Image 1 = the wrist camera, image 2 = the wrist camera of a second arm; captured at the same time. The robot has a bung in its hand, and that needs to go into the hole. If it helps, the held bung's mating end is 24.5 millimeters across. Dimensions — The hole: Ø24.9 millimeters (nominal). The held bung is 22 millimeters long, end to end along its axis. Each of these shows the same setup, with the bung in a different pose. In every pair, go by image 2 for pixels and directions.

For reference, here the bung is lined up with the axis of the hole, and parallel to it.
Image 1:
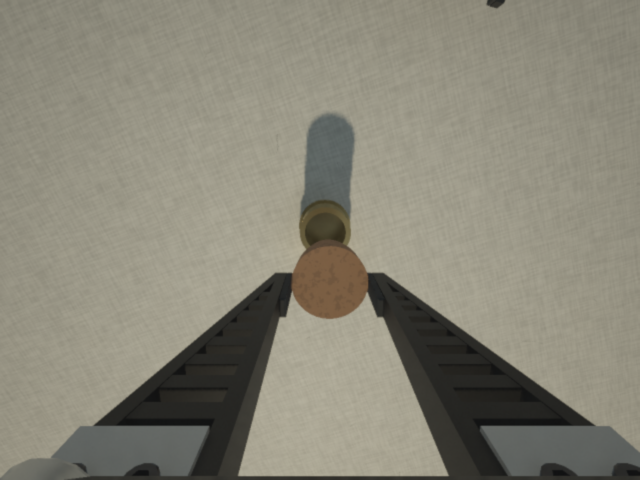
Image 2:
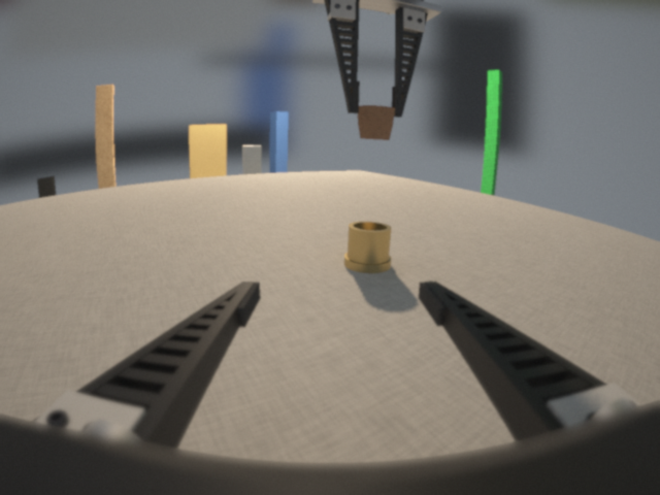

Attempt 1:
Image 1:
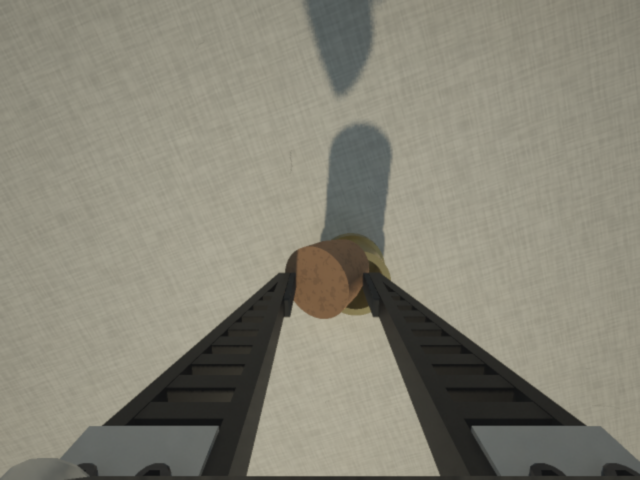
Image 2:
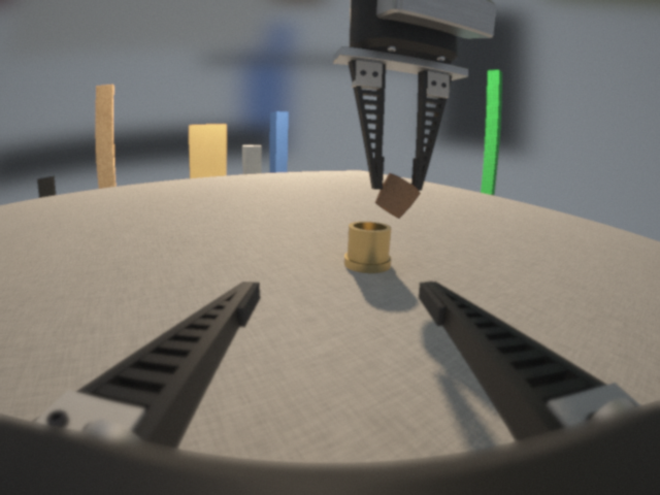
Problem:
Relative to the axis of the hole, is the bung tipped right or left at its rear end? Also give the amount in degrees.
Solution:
29° right

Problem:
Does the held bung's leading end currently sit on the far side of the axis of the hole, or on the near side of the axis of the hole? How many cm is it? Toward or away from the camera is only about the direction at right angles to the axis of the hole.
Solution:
1.07 cm to the near side

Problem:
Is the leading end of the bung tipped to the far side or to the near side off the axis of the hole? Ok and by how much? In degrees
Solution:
16° to the near side

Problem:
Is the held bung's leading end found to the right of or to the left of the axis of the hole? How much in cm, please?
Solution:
1.12 cm right

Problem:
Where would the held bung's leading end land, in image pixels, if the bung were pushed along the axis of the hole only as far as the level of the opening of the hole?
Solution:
(385, 231)
